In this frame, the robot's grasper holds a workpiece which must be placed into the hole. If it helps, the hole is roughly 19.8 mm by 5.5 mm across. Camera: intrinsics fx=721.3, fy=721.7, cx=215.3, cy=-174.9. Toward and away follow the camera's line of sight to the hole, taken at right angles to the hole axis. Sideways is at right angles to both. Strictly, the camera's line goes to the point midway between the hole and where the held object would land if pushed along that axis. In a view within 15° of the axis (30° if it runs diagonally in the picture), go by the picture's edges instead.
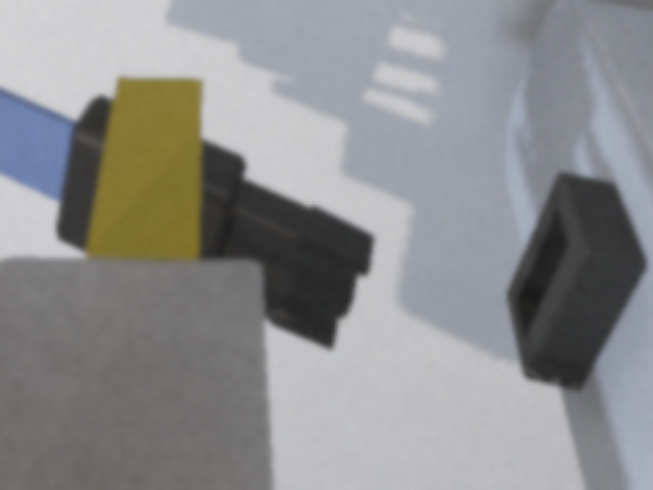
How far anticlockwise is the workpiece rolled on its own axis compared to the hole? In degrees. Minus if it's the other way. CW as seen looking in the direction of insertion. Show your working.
Across its tip, its midline runs from [350, 312] to [355, 276]
Matched to the hole, that would run from [350, 312] to [355, 276]
So it's rolled about 0°
So: 0

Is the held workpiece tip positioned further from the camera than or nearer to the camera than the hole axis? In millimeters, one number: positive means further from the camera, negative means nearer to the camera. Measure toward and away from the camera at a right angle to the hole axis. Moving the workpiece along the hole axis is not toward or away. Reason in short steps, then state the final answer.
Tip at [353, 294], hole at [540, 274]
Gap along the axis ≈ 25.5 mm
Pushed straight in, it lands at [557, 340]
Its miss has a component of 16.1 px nearer to the camera
Scale that way ≈ 3.16 px/mm
Offset = 16.1 / 3.16 = 5.1 mm
So: -5.1

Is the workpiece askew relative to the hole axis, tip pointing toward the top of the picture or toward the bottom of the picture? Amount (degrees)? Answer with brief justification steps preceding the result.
Tip at [353, 294]
30 mm back along its center line: [140, 196]
If it were straight, that would be at [125, 242]
The difference has a component of 47.9 px toward the top of the picture
At about 8.54 px/mm, that's 47.9 / 8.54 = 5.6 mm
Its rear end leans asin(5.6 / 30) = 11° that way, so its tip points toward the bottom of the picture
So: 11° down

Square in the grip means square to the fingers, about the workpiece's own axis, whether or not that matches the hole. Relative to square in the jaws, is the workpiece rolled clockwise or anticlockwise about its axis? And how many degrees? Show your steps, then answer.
Across its tip, its midline runs from [350, 312] to [355, 276]
Square in the fingers, that would run from [350, 312] to [356, 276]
So it's rolled about 1° anticlockwise
So: 1° anticlockwise

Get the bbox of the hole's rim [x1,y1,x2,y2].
[515, 206, 569, 340]

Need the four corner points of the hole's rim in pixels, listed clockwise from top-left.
[557, 206], [569, 243], [524, 340], [515, 301]

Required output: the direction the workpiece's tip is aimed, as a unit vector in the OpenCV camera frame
[0.93, 0.31, -0.20]

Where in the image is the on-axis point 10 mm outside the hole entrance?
[465, 258]

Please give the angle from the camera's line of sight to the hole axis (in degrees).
69

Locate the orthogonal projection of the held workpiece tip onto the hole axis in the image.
[352, 233]

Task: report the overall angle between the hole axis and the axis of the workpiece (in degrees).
11
